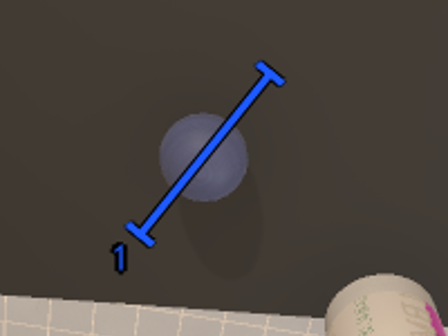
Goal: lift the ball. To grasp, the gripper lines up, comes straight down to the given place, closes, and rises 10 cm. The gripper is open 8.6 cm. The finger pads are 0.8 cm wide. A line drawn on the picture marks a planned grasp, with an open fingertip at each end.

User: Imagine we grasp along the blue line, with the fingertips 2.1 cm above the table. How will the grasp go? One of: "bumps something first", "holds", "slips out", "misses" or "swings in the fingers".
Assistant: holds
